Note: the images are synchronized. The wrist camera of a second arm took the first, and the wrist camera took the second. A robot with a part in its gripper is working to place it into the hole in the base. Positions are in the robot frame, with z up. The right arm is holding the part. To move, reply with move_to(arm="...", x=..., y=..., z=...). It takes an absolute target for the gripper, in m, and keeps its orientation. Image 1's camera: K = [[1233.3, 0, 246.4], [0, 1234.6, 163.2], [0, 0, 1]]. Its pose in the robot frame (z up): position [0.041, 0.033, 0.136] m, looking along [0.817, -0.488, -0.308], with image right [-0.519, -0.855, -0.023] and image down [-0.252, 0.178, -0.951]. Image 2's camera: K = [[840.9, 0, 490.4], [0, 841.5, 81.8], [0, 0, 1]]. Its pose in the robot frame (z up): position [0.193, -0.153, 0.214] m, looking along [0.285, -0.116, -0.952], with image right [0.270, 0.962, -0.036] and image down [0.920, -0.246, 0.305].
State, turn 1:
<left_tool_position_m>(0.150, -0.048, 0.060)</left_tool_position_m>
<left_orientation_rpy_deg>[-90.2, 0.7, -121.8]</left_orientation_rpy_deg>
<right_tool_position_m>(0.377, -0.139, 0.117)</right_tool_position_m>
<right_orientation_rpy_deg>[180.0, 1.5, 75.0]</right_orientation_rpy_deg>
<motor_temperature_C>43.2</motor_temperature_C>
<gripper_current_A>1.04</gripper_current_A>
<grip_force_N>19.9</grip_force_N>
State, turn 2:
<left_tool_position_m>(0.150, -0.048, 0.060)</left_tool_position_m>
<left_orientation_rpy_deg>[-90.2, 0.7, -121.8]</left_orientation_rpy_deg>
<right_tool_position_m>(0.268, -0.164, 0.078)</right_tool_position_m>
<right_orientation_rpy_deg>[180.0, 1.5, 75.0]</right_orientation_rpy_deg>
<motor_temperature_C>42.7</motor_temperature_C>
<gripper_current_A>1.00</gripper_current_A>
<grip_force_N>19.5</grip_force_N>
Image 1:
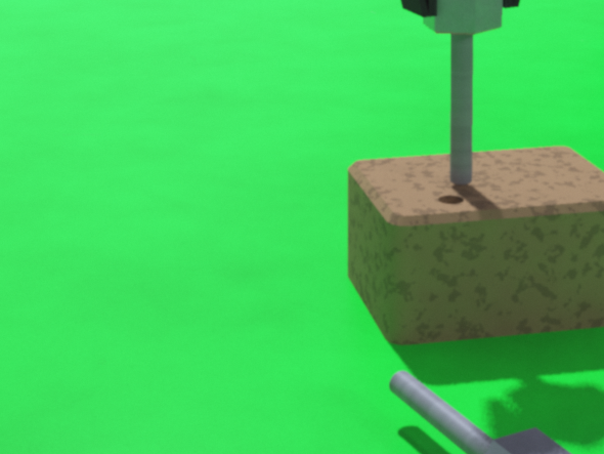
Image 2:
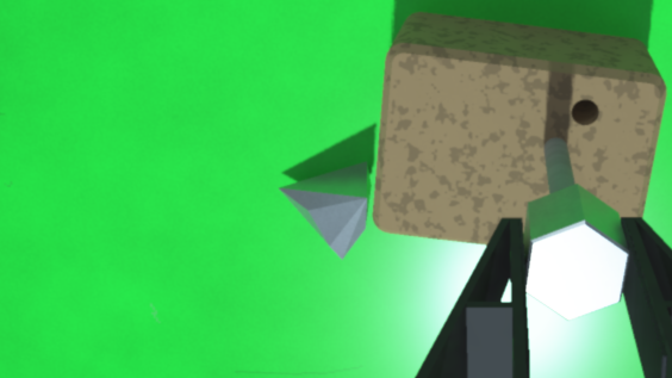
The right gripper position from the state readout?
(0.268, -0.164, 0.078)

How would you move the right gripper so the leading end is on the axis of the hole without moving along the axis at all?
move_to(arm="right", x=0.262, y=-0.155, z=0.078)
